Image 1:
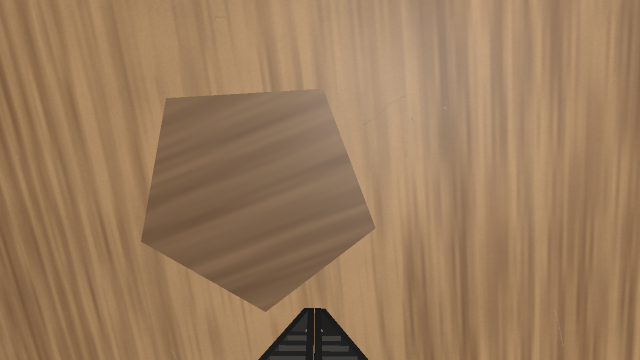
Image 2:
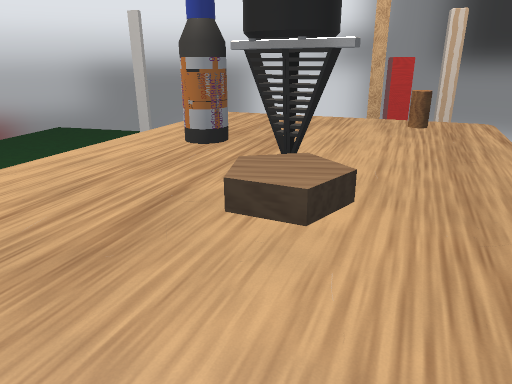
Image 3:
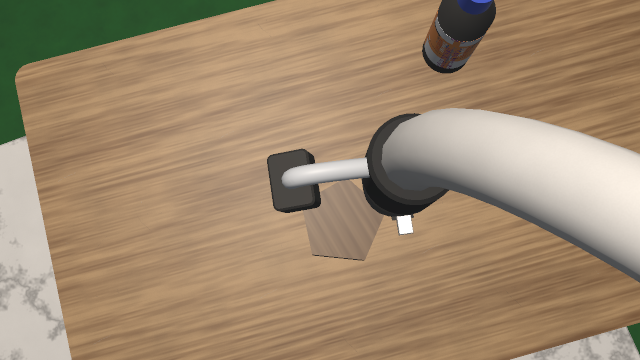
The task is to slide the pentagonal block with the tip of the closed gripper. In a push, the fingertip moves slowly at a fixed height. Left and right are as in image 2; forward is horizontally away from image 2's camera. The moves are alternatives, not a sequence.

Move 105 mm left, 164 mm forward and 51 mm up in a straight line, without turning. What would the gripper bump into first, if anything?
The bottle

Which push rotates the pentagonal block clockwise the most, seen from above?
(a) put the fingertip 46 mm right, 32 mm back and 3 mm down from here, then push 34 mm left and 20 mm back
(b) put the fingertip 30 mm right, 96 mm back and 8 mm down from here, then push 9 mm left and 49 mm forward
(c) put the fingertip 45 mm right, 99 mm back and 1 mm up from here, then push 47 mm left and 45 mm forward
(a)

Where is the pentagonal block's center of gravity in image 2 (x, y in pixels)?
[286, 183]

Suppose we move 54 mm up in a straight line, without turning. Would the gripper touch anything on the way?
No

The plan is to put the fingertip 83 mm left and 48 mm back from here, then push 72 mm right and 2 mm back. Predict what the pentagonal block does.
It slides along with almost no turn.

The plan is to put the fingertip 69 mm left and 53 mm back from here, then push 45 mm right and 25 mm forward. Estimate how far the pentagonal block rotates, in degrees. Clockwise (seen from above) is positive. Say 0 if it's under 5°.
24

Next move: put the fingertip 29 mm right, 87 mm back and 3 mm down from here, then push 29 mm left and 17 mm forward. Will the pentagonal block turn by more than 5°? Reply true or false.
true

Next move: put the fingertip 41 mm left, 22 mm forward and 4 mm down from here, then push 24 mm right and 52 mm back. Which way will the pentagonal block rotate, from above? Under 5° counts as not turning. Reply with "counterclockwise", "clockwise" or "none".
none

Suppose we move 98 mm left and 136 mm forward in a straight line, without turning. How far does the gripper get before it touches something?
About 105 mm

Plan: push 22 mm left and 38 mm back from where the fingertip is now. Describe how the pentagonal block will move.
It slides, and turns counterclockwise by about 25° (seen from above).

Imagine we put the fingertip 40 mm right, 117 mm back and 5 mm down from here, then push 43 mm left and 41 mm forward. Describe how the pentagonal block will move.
It slides, and turns clockwise by about 15° (seen from above).

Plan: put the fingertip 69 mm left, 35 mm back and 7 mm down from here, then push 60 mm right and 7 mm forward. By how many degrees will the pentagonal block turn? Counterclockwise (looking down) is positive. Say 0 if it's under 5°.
-34

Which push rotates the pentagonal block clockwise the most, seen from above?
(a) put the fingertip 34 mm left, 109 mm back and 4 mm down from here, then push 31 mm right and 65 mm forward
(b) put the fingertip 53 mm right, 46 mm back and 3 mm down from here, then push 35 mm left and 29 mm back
(b)
